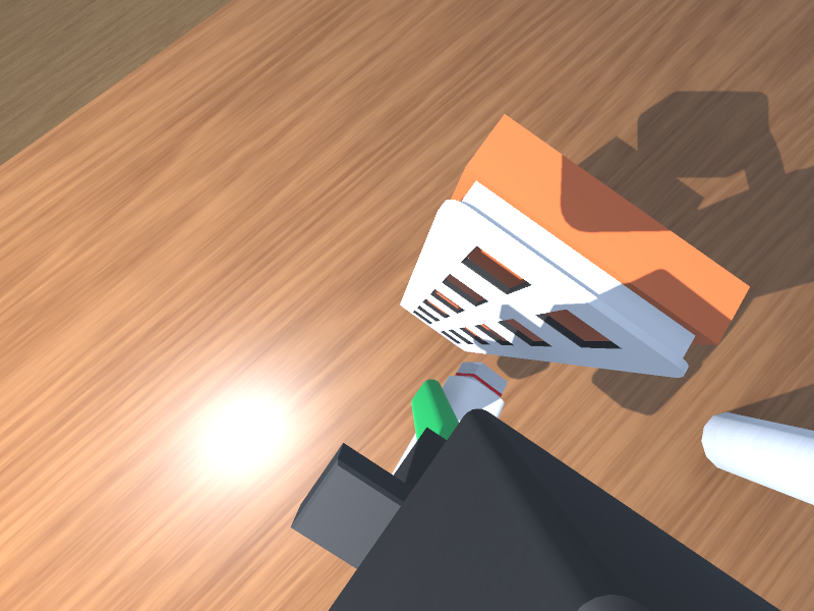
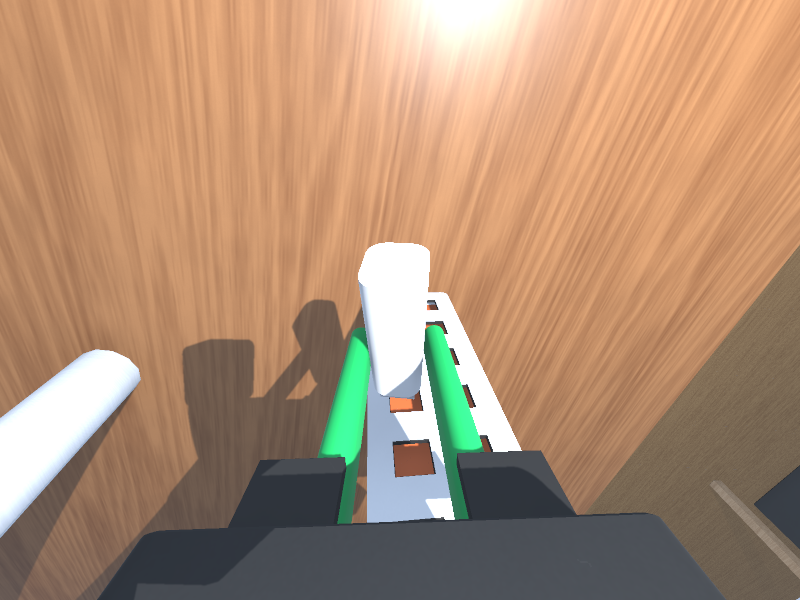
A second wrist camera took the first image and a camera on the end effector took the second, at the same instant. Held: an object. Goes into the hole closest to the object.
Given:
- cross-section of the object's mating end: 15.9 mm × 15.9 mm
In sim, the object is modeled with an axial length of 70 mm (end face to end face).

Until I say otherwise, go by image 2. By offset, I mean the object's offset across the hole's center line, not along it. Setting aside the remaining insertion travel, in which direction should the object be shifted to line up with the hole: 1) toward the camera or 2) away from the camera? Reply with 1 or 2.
2

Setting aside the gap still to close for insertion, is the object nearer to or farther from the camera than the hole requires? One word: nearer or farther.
nearer

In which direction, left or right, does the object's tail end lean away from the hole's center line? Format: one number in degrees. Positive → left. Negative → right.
1

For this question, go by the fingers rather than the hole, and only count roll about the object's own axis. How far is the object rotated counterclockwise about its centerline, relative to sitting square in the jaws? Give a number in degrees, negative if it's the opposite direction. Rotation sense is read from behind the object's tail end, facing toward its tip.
-7

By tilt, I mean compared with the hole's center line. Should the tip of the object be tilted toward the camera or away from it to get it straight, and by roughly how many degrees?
Toward the camera, 12°

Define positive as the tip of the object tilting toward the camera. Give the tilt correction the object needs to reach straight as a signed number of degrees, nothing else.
12

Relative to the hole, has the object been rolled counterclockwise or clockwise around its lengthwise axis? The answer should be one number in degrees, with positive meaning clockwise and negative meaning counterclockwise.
11

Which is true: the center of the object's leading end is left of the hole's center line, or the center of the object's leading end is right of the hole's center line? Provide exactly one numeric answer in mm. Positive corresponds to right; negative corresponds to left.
-3.3

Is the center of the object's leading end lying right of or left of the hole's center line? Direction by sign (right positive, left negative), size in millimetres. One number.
-3.3
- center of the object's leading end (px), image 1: (484, 371)
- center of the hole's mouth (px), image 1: (493, 335)
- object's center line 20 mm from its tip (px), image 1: (464, 410)
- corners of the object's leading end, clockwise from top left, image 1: (463, 362), (481, 361), (506, 381), (487, 379)
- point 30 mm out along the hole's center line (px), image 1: (458, 386)
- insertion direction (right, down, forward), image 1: [0.58, -0.81, 0.13]
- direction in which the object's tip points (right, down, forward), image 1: [0.52, -0.79, 0.33]
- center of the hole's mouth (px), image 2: (405, 399)
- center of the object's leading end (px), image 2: (399, 384)
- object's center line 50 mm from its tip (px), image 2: (396, 307)
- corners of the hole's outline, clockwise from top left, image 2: (389, 389), (418, 387), (423, 410), (390, 412)
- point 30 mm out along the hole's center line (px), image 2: (406, 354)
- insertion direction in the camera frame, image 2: [0.00, 0.88, 0.47]
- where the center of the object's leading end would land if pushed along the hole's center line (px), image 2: (399, 410)
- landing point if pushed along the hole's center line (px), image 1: (505, 339)

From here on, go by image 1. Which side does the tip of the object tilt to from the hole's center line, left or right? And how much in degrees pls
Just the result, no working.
left, 5°

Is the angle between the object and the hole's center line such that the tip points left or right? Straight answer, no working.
left

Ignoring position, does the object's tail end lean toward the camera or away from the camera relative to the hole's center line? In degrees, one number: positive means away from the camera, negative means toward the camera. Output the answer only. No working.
-11
